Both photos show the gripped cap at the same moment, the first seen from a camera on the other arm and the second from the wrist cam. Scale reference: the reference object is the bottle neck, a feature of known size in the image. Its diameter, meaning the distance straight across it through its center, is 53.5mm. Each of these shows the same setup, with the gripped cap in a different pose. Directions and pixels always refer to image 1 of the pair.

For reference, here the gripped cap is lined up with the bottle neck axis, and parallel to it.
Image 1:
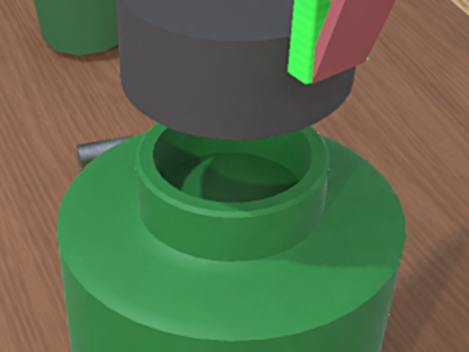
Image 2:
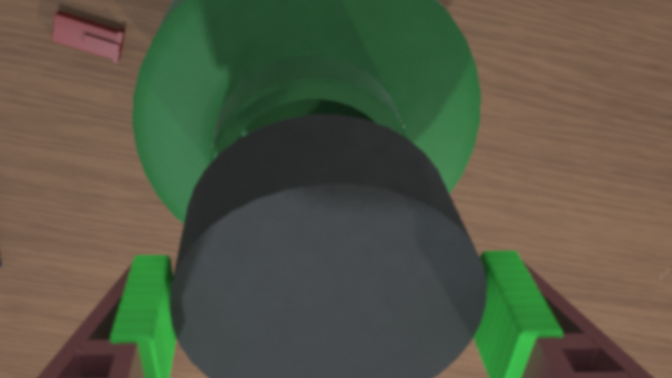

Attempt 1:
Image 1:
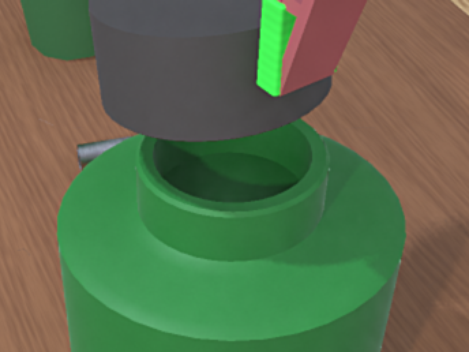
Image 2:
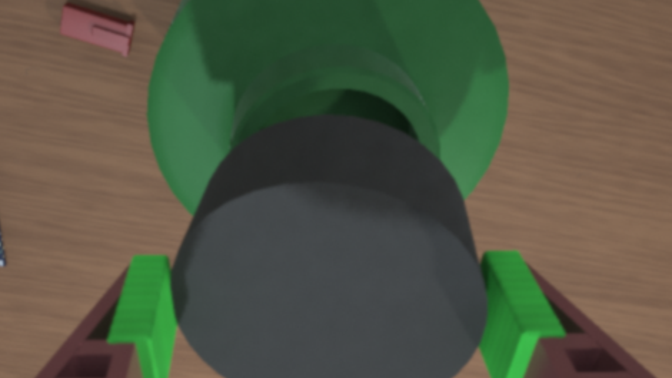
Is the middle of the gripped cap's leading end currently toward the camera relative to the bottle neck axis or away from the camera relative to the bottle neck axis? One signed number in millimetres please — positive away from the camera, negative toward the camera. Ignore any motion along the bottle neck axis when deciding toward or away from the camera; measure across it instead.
-0.6
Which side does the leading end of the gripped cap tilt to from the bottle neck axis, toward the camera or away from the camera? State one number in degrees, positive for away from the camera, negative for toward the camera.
-7.1
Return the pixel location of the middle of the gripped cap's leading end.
(215, 87)
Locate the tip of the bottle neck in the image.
(232, 152)
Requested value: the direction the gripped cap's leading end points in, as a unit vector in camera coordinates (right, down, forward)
[0.12, 0.74, 0.67]

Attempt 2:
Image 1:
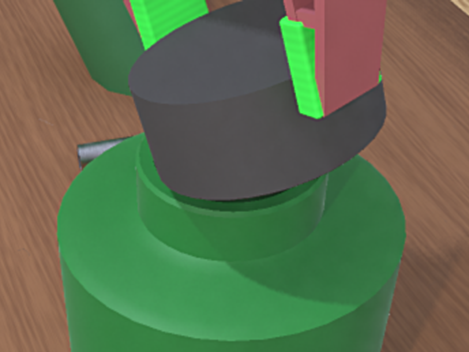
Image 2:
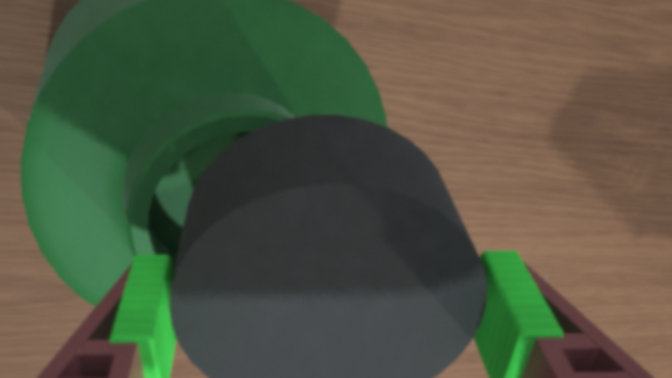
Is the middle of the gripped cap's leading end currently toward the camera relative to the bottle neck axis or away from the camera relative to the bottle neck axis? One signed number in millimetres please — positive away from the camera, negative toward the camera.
-11.3
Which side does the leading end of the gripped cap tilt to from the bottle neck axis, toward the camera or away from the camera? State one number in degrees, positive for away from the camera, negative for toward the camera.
-7.8
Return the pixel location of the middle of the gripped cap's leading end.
(268, 136)
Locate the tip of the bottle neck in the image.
(232, 152)
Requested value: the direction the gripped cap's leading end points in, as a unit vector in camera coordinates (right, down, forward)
[0.31, 0.73, 0.61]

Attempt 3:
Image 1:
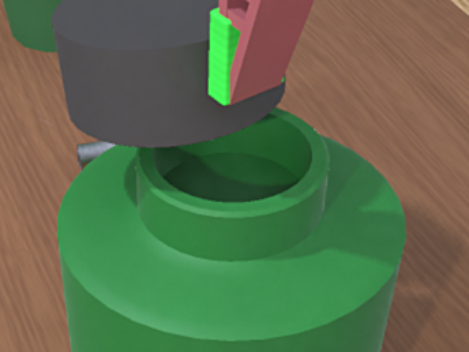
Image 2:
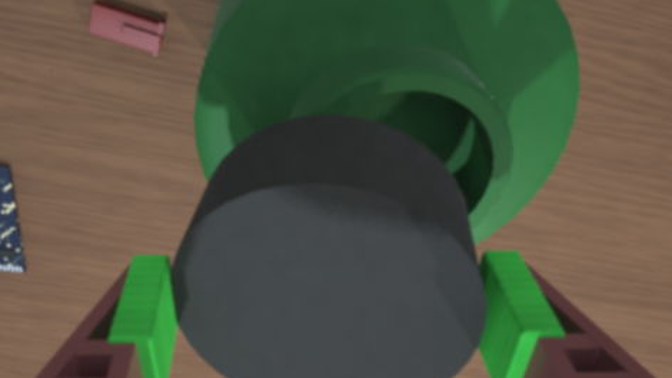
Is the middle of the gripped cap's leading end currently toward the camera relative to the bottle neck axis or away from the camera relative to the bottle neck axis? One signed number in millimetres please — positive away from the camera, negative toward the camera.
9.4
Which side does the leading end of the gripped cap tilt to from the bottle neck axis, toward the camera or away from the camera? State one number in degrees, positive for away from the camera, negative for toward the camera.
-7.4
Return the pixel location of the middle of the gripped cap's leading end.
(175, 95)
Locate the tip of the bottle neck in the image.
(232, 152)
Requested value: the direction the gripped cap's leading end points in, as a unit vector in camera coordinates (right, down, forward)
[0.13, 0.74, 0.66]
